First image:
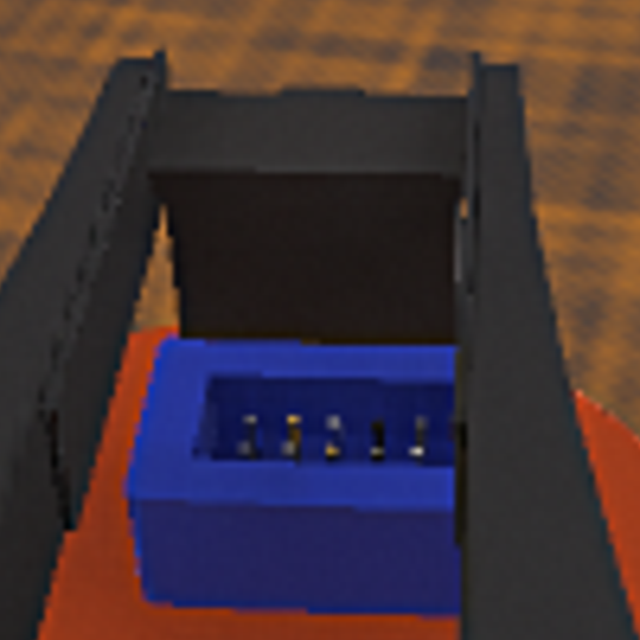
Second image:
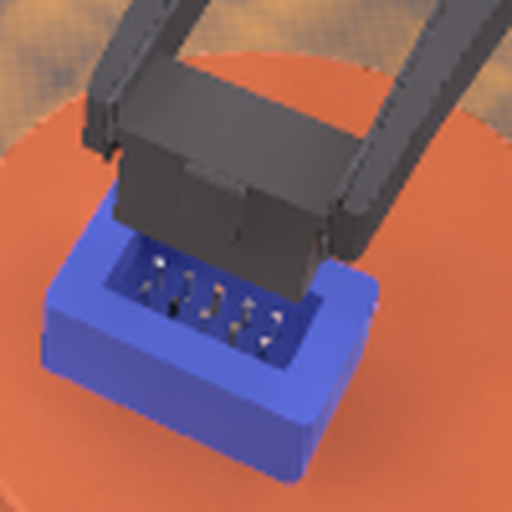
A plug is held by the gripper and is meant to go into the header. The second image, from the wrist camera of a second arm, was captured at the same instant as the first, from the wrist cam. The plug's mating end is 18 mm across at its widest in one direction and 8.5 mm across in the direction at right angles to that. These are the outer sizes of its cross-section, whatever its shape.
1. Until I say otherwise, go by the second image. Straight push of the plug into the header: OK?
Yes. It's lined up and straight, so slide it straight in.
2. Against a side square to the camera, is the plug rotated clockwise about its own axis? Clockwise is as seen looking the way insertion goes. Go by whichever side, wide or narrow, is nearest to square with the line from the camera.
Yes
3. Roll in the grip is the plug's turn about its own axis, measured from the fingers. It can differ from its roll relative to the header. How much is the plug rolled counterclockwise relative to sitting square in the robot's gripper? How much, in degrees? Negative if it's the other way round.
0.0
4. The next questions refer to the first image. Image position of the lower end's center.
[324, 306]
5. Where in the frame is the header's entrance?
[332, 419]
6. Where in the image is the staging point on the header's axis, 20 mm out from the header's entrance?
[316, 187]
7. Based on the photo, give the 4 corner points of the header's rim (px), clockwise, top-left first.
[209, 374], [467, 380], [463, 466], [191, 458]
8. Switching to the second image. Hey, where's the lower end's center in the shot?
[224, 228]
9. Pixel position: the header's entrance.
[213, 292]
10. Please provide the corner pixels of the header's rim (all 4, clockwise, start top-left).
[143, 215], [325, 297], [286, 372], [101, 286]
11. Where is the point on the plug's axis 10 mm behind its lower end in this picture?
[235, 161]
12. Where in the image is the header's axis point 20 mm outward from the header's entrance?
[235, 163]
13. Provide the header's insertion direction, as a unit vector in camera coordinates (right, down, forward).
[-0.03, 0.68, 0.74]
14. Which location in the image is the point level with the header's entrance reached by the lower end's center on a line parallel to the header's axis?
[213, 292]
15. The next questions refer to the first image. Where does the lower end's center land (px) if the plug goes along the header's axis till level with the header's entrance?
[332, 419]
